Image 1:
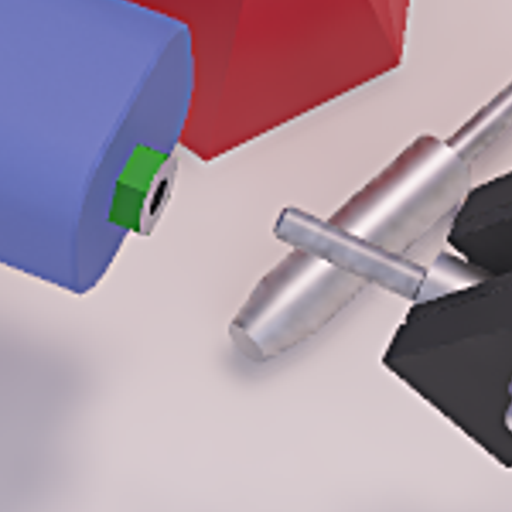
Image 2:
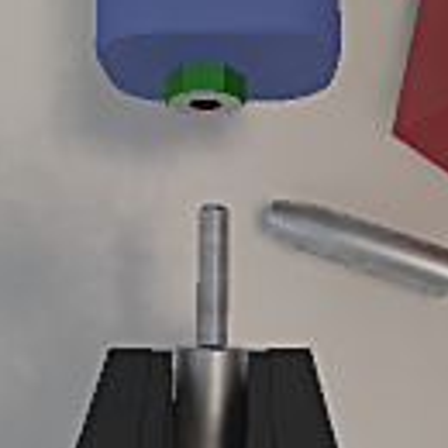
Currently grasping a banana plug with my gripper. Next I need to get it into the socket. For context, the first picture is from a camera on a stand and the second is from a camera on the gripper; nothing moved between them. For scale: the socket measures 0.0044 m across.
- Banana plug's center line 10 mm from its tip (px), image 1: (360, 257)
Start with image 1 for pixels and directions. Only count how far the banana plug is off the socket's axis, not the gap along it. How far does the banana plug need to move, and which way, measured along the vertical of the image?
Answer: 2.5 mm toward the bottom
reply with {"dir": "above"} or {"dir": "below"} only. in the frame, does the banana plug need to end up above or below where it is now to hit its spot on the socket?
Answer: {"dir": "below"}
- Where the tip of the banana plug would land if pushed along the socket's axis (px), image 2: (215, 97)
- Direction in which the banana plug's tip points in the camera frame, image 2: [0.02, -1.00, 0.02]
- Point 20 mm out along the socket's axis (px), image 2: (204, 253)
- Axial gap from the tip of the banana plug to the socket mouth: 14.3 mm
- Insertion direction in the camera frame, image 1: [-0.91, -0.36, 0.23]
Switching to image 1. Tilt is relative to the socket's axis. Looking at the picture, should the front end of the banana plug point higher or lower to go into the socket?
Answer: lower
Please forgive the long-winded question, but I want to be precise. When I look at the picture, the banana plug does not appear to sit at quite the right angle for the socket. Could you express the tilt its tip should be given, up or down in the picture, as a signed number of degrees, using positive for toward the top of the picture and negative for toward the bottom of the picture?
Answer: -3°
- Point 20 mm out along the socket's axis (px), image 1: (320, 260)
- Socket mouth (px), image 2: (205, 104)
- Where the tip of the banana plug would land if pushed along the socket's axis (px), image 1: (163, 173)
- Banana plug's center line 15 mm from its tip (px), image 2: (212, 324)
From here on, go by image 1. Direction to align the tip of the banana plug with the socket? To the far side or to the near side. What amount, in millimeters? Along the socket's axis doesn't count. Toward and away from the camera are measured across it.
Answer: Far side, 1.6 mm
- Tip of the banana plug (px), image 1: (279, 219)
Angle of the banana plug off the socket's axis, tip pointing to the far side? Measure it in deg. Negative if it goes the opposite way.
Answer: -4
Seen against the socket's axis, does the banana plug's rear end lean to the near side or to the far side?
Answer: Far side
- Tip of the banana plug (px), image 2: (214, 206)
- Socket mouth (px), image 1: (158, 195)
